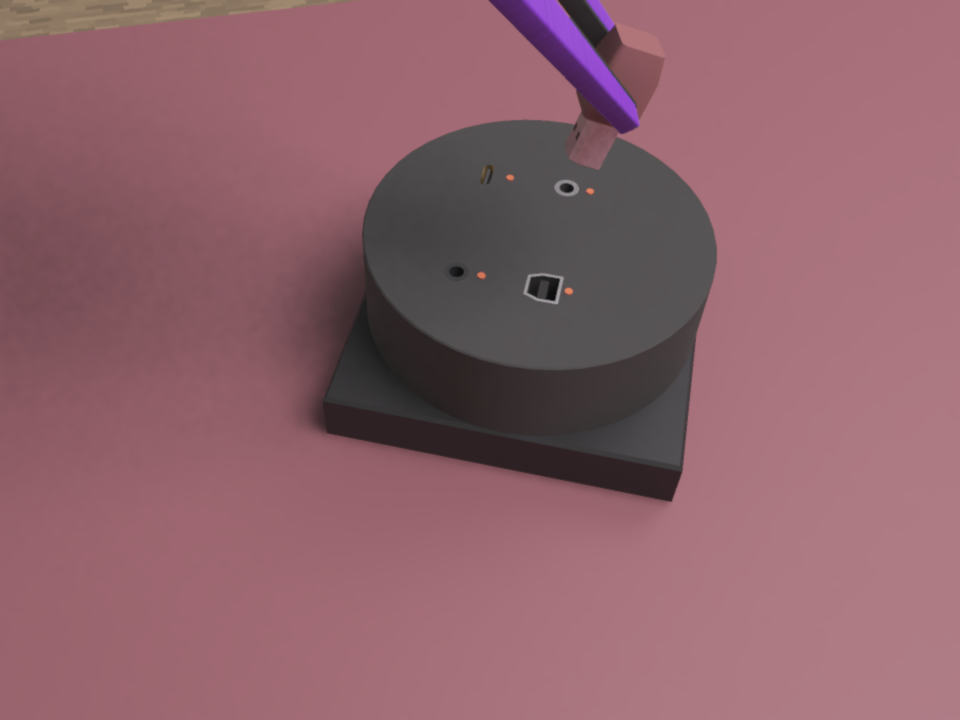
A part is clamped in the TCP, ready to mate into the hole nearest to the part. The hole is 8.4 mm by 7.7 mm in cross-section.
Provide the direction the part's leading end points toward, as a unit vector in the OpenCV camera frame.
[-0.35, 0.68, 0.64]

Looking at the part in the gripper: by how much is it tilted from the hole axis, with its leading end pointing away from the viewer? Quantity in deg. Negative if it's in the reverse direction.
-10

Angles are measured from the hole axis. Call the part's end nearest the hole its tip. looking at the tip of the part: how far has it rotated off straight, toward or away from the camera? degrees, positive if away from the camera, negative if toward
-10°

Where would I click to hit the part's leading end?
[580, 156]

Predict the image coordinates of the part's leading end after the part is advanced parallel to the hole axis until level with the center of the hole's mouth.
[560, 291]

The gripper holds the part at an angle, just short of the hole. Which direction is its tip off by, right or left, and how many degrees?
Left, 17 degrees

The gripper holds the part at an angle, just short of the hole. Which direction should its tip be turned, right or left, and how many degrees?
Right, 17 degrees

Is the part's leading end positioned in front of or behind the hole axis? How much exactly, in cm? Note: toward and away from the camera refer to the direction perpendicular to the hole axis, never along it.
0.05 cm in front

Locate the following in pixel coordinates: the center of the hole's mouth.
[543, 287]

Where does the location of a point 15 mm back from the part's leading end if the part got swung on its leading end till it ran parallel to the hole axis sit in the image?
[588, 101]

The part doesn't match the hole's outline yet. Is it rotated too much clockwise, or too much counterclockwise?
It's rotated too much counterclockwise.

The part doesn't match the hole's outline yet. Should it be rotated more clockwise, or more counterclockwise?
It should be rotated more clockwise.

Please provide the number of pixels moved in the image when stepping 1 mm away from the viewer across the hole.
2.8
